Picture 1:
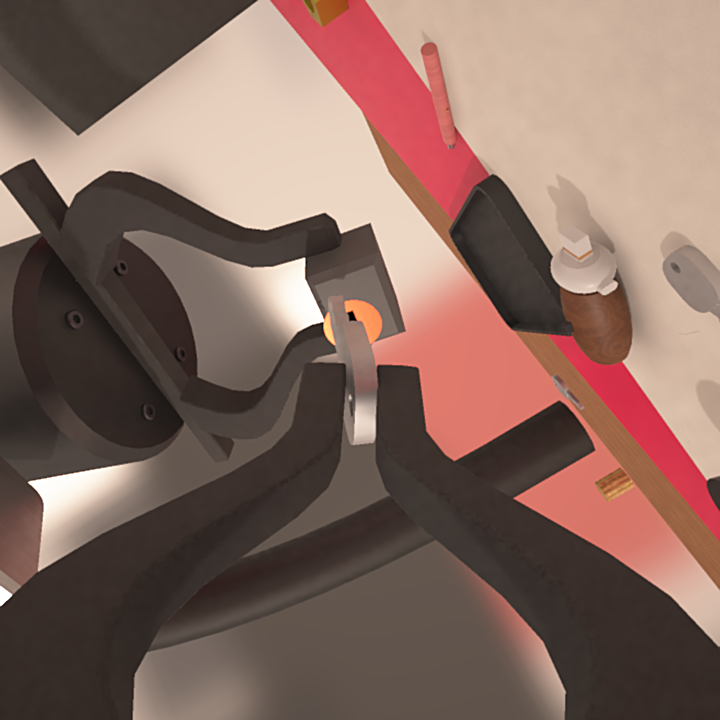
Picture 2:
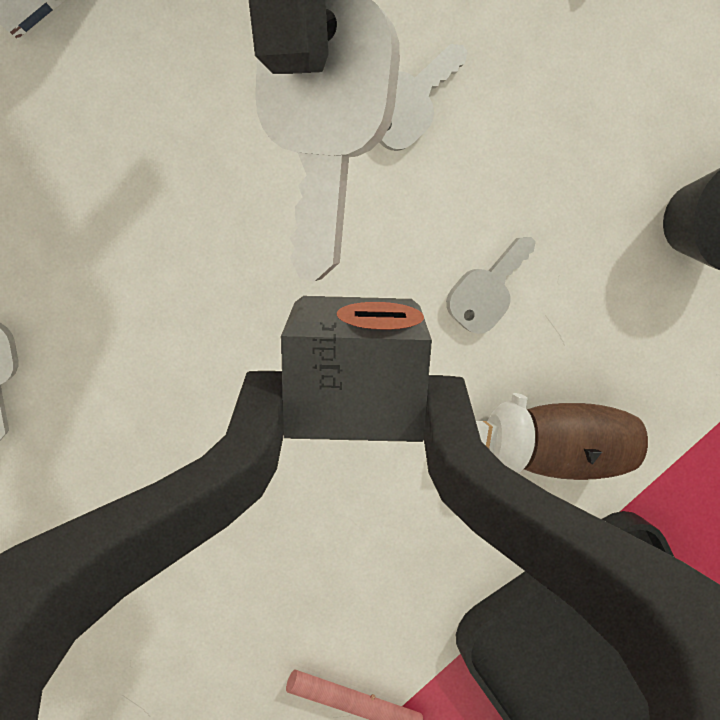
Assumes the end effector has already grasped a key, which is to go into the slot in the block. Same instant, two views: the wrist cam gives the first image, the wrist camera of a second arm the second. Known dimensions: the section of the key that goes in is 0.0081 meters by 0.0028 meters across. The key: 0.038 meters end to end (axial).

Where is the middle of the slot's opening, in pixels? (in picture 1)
[352, 325]

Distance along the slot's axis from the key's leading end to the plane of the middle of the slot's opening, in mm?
5.7 mm

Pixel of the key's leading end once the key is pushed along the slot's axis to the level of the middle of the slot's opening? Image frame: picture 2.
[311, 314]

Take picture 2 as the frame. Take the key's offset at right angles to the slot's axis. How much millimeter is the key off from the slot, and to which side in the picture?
11.1 mm to the left

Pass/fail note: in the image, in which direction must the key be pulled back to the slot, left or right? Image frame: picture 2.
Right

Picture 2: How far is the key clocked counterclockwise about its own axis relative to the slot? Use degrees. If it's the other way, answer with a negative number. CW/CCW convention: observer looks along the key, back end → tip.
-21

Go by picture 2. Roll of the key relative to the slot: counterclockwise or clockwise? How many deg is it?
21 degrees clockwise

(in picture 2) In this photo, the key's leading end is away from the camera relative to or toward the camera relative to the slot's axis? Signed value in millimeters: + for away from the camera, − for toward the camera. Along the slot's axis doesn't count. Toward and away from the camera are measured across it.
-0.6

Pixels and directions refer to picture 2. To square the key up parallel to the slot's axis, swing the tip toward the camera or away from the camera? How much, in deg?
5 degrees away

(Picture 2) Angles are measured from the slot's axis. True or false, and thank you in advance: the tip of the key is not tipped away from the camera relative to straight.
True

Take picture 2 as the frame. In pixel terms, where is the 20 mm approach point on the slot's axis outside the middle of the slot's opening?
[386, 184]

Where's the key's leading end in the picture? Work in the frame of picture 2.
[310, 279]

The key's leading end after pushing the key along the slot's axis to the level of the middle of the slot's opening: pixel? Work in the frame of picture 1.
[333, 289]

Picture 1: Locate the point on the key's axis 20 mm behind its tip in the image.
[348, 355]

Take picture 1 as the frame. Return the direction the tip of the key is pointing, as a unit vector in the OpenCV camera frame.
[-0.18, -0.61, 0.77]

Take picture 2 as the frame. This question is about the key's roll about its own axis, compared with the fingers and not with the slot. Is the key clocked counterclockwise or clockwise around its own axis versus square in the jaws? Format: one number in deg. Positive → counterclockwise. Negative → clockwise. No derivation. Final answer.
0

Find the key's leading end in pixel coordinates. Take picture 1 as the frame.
[334, 301]

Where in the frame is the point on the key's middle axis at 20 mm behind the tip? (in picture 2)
[320, 141]

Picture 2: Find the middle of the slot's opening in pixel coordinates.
[380, 314]

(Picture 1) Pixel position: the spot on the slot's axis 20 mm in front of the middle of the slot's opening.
[358, 375]

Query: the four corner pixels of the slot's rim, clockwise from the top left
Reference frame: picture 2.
[354, 311], [405, 312], [406, 318], [354, 316]

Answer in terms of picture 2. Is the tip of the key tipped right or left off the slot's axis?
left

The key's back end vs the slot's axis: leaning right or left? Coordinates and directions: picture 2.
right
